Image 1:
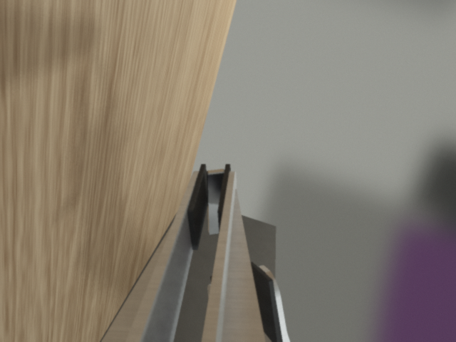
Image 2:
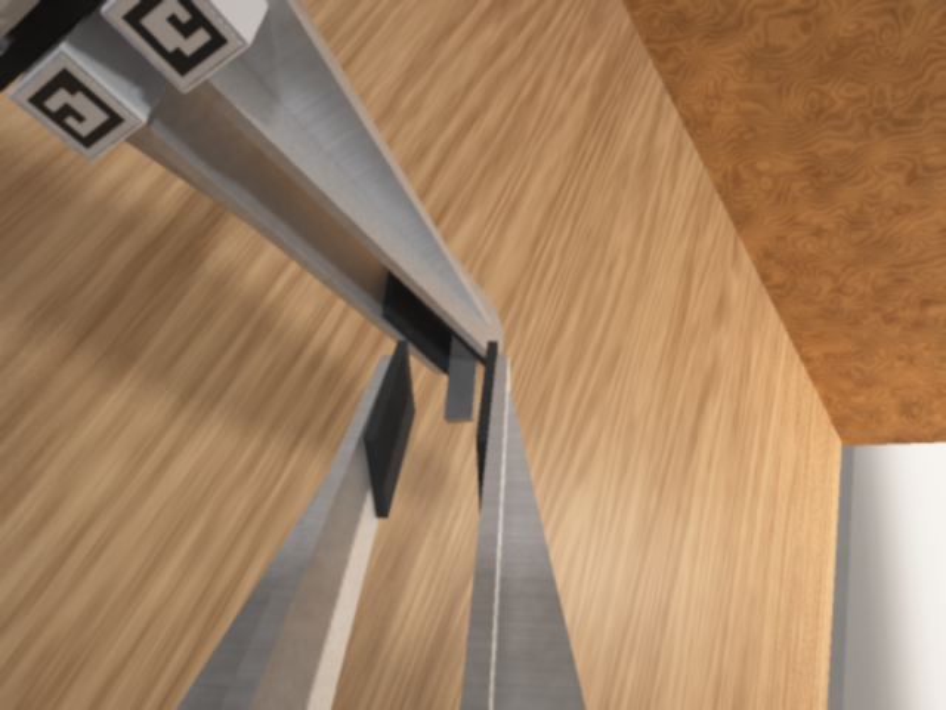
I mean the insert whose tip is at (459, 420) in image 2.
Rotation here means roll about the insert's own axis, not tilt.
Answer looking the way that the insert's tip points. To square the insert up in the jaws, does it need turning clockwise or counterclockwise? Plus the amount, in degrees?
18° clockwise
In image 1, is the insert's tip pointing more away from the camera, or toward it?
Away
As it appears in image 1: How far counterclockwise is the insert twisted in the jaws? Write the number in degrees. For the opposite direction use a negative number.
18
